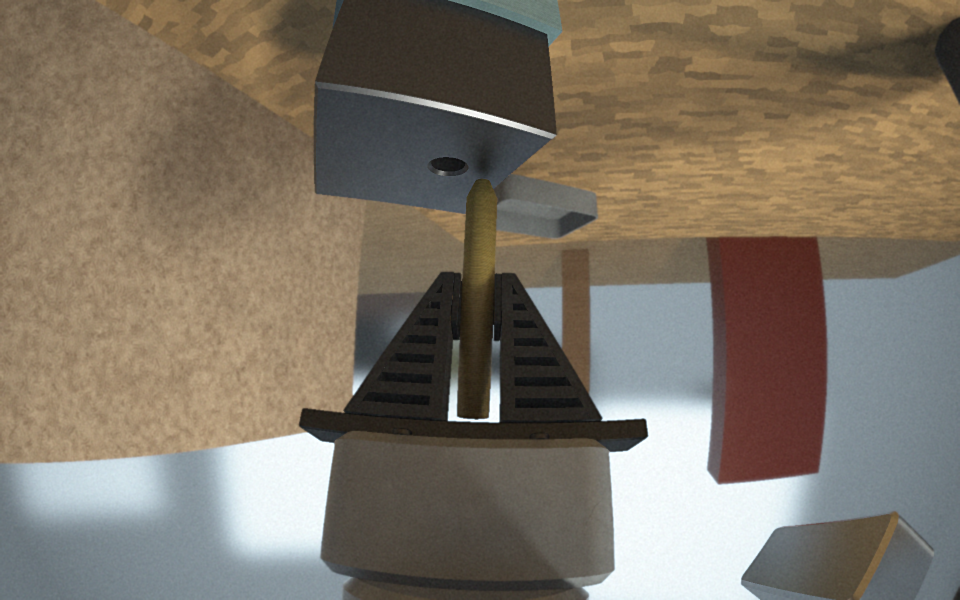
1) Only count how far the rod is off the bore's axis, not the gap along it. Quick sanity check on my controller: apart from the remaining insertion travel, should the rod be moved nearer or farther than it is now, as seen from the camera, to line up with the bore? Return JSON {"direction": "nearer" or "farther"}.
{"direction": "nearer"}
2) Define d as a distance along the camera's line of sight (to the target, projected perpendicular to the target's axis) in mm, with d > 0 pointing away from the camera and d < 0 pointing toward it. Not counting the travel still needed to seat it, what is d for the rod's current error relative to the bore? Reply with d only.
7.3
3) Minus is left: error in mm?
12.7 mm
